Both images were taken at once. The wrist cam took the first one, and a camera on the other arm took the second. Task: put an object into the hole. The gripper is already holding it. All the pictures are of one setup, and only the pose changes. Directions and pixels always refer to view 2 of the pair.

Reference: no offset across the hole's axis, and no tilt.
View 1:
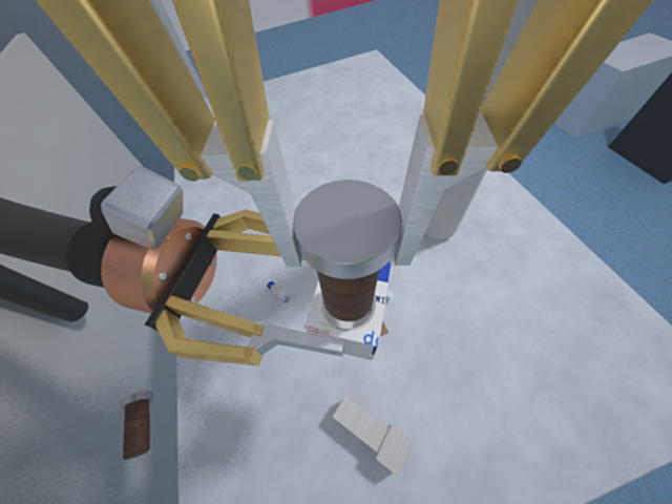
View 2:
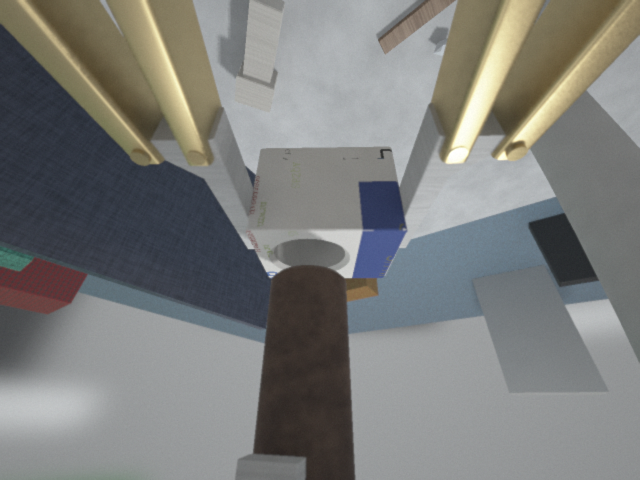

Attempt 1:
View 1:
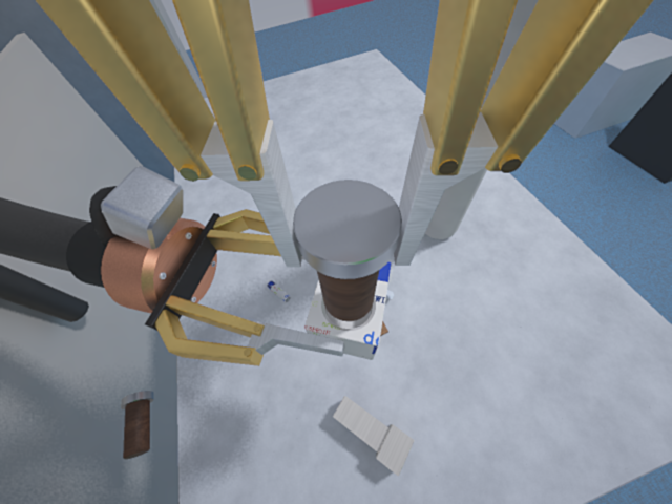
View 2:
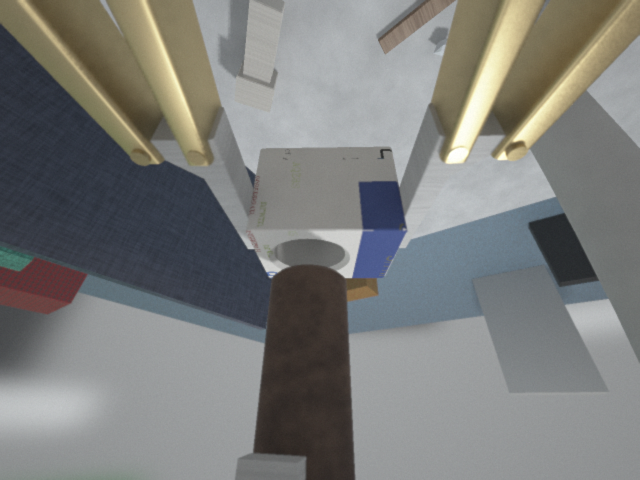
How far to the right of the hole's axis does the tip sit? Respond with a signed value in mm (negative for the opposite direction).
0
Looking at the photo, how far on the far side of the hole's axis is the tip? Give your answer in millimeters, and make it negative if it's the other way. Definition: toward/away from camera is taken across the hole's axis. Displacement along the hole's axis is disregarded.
0
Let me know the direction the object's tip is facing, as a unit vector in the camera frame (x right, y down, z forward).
[0.01, -0.86, 0.50]
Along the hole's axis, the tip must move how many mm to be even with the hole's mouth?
9 mm

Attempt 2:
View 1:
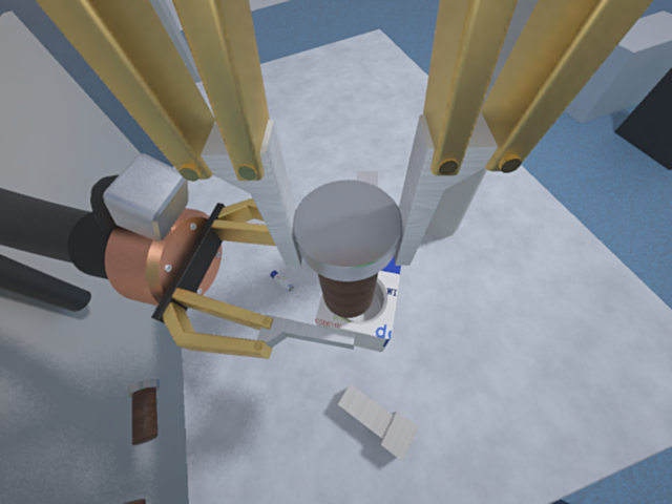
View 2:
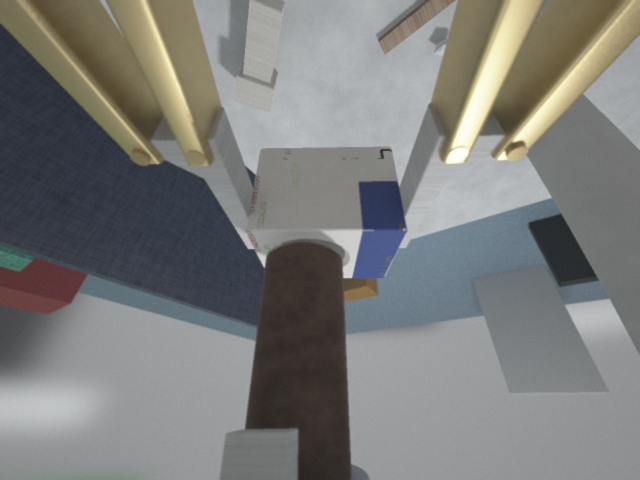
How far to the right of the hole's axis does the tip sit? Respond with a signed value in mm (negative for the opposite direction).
-2
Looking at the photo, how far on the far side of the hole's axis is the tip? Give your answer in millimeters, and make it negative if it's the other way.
-7
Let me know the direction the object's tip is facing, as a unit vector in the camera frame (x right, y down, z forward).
[0.00, -0.86, 0.50]
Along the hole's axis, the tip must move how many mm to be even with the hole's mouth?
3 mm

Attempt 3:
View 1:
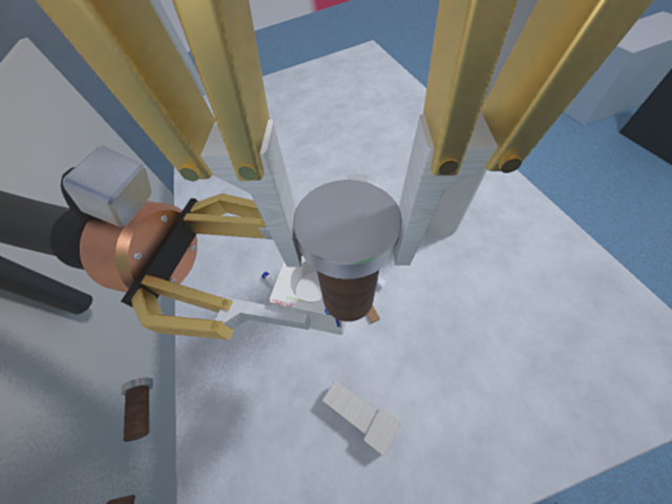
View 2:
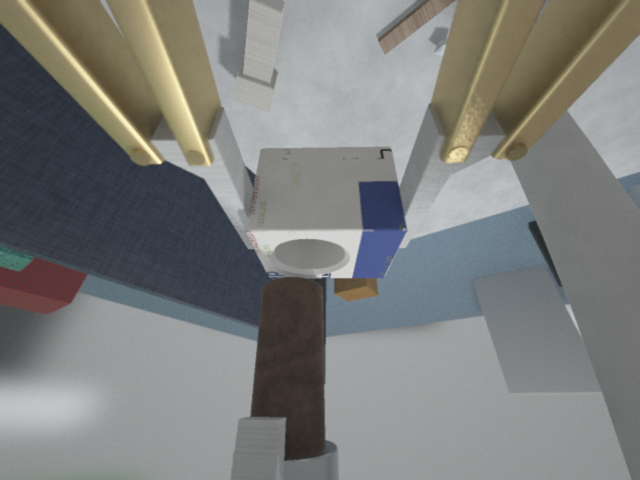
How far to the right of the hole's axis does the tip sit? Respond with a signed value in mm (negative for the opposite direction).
-7
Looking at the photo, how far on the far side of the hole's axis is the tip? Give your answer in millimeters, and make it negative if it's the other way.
27
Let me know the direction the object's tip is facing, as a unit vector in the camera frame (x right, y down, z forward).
[-0.02, -0.88, 0.47]
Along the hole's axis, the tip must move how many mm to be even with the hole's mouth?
3 mm

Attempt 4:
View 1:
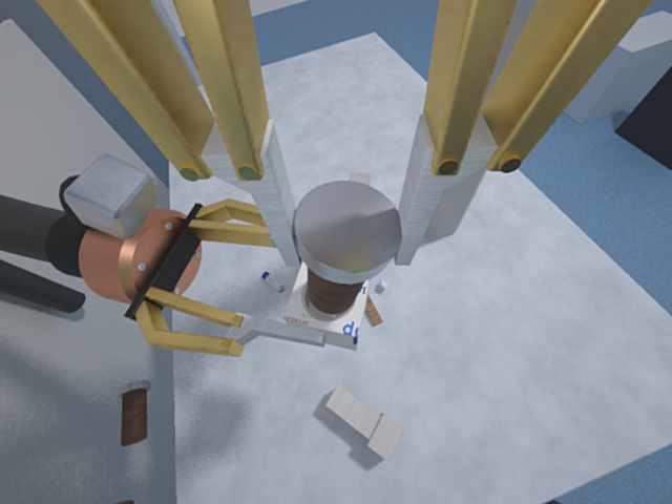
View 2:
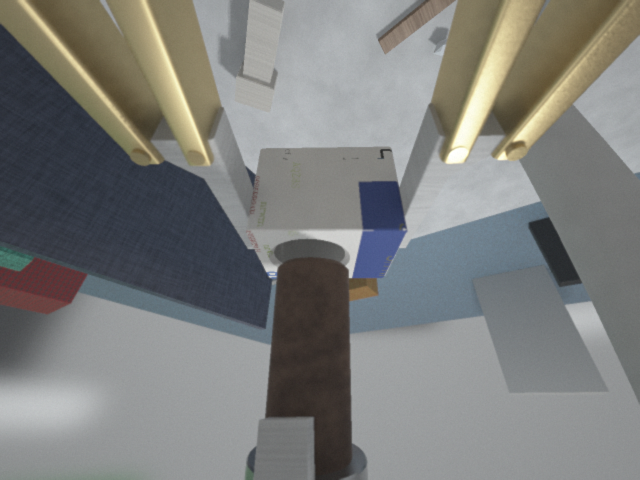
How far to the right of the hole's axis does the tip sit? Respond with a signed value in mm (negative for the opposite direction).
2
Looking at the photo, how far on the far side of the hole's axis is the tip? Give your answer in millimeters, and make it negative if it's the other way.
2
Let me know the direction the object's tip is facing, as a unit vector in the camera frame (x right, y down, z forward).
[0.02, -0.93, 0.36]
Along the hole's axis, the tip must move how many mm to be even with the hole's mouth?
3 mm
